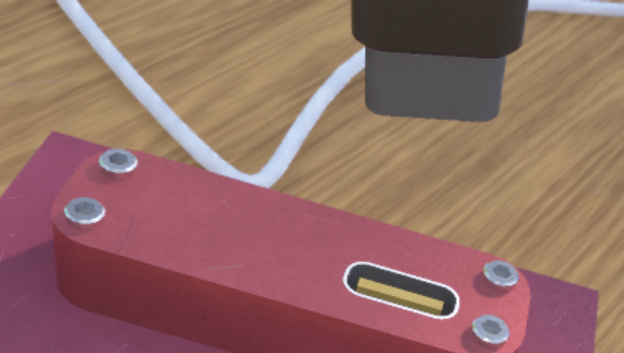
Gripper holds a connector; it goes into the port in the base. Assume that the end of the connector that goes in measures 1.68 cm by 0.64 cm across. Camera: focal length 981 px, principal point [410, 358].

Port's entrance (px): [401, 290]
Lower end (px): [432, 104]
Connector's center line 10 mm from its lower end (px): [437, 34]
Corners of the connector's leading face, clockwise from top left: [367, 84], [499, 93], [499, 124], [363, 115]
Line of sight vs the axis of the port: 47°
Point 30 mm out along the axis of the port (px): [448, 129]
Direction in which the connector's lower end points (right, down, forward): [-0.04, 0.62, 0.78]
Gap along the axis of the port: 34.7 mm
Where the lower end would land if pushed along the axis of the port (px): [380, 296]
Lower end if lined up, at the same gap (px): [457, 99]

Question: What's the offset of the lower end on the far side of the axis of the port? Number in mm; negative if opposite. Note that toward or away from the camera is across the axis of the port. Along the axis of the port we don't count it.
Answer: -2.6

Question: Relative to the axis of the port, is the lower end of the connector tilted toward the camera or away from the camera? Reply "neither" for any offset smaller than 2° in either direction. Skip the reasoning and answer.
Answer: Away

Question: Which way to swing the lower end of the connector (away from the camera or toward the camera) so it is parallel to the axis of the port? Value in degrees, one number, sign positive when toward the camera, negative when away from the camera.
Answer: 5

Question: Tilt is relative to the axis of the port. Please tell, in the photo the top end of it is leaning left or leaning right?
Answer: left

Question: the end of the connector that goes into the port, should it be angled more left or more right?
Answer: left

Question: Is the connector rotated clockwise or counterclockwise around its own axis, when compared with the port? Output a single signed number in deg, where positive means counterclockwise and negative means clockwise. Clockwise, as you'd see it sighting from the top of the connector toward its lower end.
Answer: 8

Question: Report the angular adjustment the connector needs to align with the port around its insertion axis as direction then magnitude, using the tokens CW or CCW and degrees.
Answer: CW 8
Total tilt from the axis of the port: 10°
